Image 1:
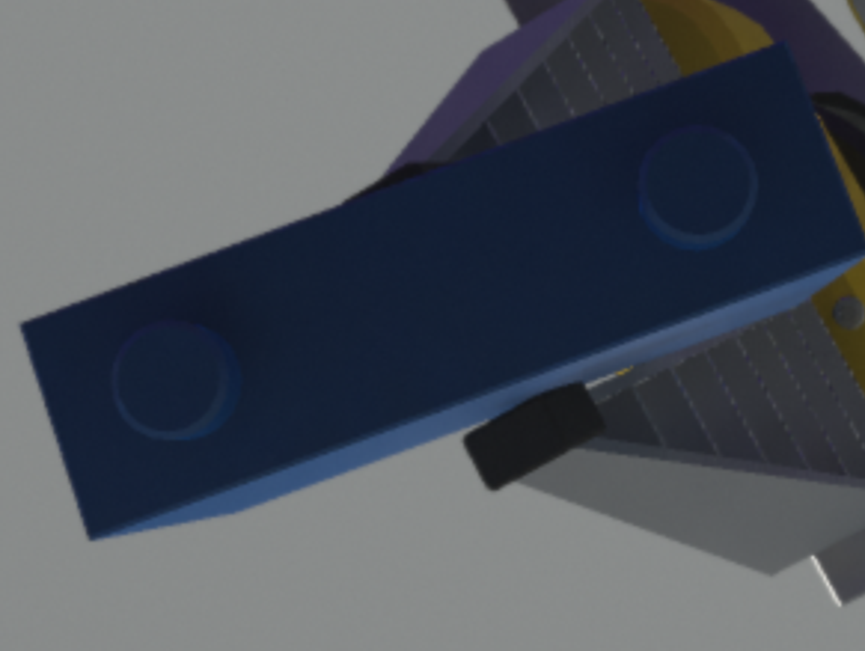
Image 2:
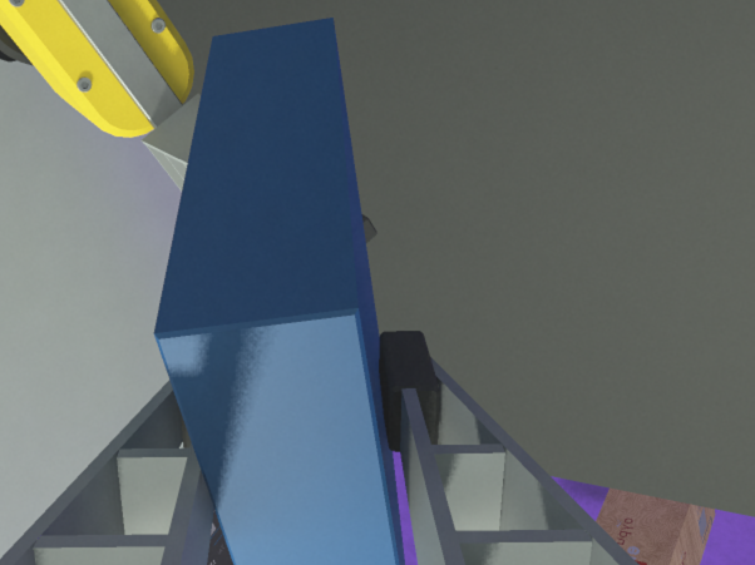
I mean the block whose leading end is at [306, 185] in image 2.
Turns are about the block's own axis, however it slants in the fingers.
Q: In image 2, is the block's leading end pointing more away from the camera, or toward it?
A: Away
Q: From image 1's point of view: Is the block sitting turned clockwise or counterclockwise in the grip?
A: Clockwise
